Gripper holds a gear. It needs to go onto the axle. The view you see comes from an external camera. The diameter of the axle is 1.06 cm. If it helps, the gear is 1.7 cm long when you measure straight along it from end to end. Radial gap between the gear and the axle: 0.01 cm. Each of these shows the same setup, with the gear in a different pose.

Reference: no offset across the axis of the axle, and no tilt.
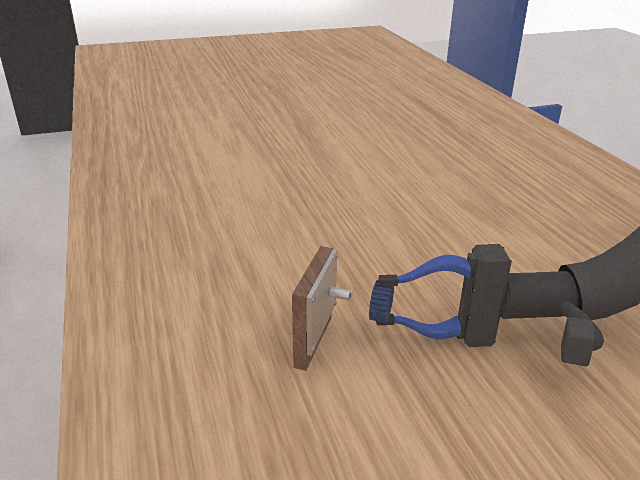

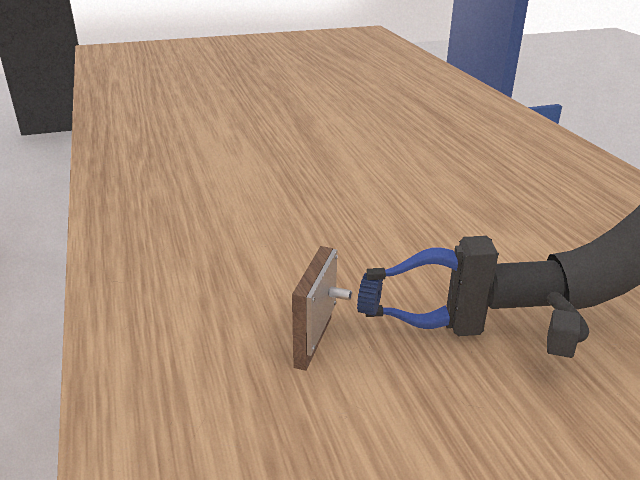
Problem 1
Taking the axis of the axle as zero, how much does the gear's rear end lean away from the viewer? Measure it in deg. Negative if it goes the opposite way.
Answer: 0
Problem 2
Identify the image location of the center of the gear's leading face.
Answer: x=362, y=292
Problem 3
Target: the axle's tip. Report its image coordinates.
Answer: x=351, y=295
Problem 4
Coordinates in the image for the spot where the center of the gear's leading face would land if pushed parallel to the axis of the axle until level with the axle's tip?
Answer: x=353, y=290

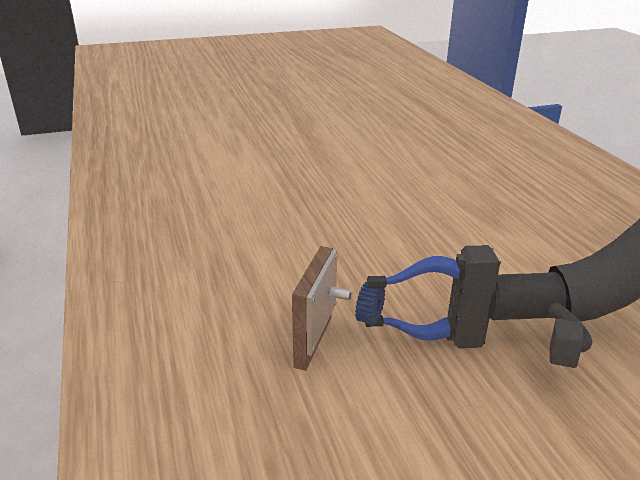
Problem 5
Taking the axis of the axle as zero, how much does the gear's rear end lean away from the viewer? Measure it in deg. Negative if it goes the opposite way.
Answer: -7
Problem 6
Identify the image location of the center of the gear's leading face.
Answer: x=362, y=300
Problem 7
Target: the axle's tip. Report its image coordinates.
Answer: x=351, y=295
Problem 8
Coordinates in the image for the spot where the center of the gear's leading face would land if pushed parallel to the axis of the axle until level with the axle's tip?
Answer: x=350, y=298

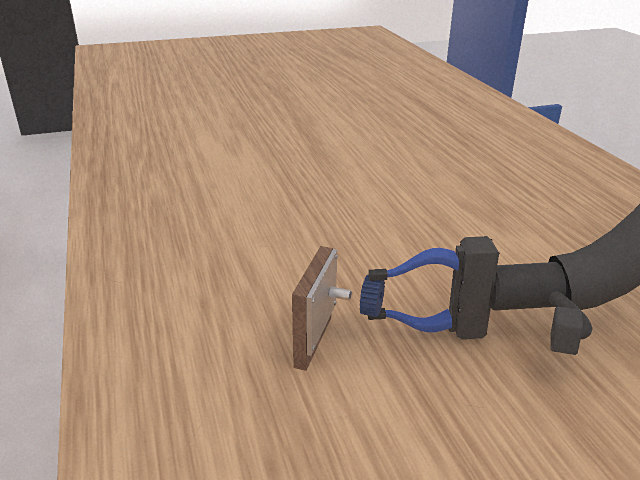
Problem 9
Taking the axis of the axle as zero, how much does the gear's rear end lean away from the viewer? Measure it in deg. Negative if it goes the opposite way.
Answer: -1
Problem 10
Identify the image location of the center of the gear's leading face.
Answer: x=364, y=294
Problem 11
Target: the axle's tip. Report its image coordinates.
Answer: x=351, y=295
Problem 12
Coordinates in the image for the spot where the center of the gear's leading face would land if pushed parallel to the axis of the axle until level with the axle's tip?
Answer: x=353, y=292

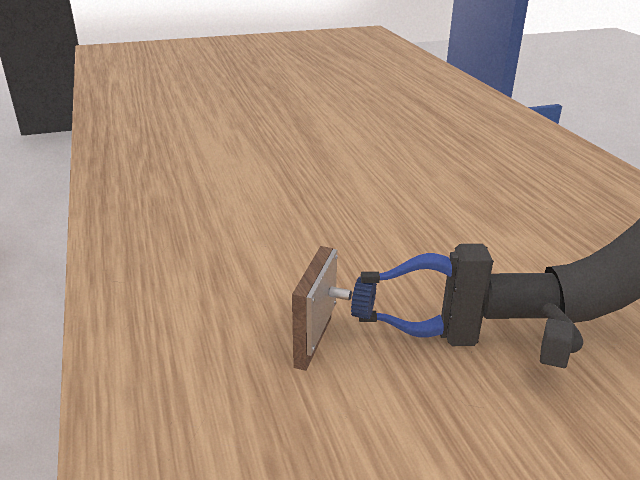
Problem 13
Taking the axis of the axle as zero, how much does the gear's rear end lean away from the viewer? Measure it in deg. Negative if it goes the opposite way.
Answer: 0
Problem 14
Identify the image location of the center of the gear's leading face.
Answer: x=355, y=296
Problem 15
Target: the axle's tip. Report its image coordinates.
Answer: x=351, y=295
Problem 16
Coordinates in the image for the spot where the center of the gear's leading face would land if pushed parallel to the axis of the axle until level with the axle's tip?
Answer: x=351, y=295

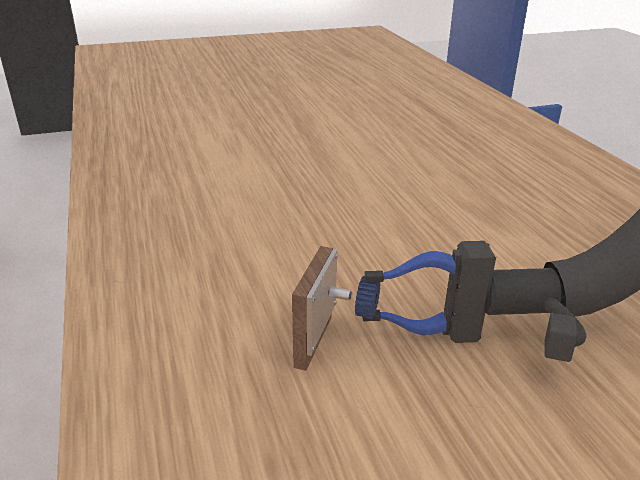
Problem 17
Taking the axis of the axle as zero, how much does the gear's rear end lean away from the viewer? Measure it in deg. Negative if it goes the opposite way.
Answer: 0
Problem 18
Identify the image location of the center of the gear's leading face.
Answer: x=359, y=295
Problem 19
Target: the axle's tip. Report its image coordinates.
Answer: x=351, y=295
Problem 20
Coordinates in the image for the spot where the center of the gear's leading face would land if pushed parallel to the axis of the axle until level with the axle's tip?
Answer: x=352, y=294

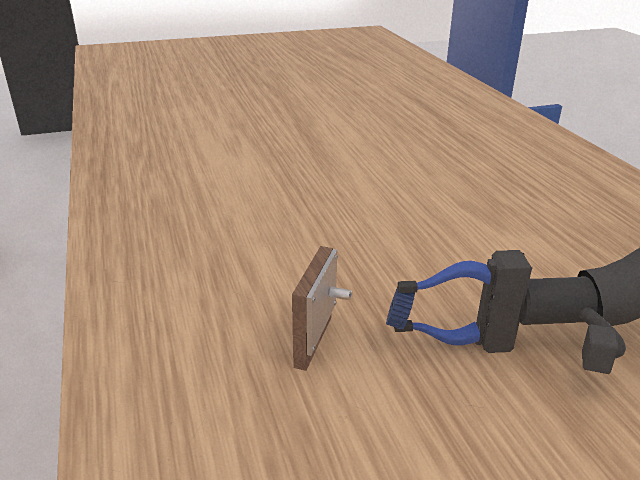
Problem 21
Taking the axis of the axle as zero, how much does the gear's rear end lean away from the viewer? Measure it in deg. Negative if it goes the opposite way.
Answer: 12
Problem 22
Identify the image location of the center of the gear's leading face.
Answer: x=392, y=304
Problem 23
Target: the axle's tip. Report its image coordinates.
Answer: x=351, y=295
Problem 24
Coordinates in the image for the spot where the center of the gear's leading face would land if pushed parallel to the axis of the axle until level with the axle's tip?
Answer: x=351, y=297
